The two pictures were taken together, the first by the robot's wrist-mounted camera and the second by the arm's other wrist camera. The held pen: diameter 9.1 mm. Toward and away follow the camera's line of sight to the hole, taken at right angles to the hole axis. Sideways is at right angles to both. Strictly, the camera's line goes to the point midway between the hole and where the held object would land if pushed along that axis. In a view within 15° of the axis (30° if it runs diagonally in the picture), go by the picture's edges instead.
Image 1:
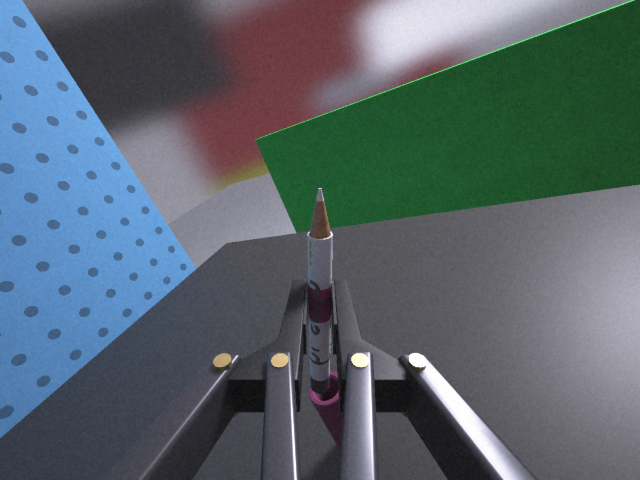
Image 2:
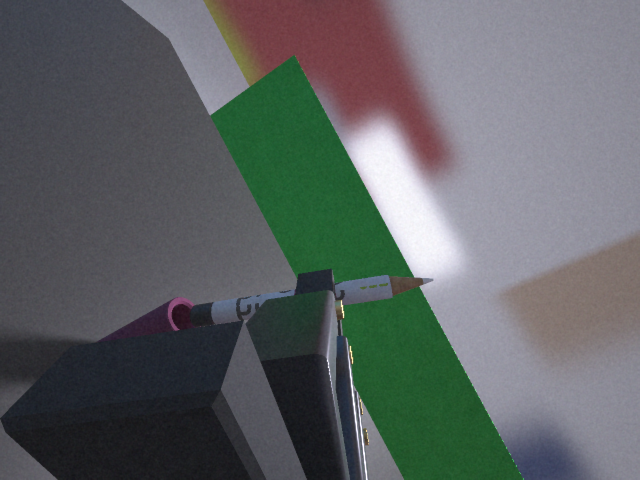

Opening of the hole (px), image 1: [326, 387]
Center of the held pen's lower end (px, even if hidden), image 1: [319, 386]
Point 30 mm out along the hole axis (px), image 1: [304, 346]
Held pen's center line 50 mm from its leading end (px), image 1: [319, 302]
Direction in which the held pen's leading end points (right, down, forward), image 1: [0.00, 0.89, 0.45]
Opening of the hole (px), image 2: [185, 316]
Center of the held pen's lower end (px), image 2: [194, 316]
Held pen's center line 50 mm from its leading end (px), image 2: [313, 298]
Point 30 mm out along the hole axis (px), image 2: [240, 287]
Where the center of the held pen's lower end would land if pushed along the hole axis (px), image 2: [180, 323]
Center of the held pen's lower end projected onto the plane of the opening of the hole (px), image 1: [325, 396]
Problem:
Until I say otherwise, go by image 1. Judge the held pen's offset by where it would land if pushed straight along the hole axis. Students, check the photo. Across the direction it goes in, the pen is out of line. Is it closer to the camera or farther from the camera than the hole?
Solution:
Closer
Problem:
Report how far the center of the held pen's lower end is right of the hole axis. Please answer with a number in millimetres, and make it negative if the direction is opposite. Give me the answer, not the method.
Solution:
-2
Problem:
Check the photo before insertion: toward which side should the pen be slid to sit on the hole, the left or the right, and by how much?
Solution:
The right, 2 mm
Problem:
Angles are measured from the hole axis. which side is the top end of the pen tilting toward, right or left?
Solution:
right
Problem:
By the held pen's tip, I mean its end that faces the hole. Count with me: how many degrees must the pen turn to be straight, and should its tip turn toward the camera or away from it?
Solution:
9 degrees, toward the camera.
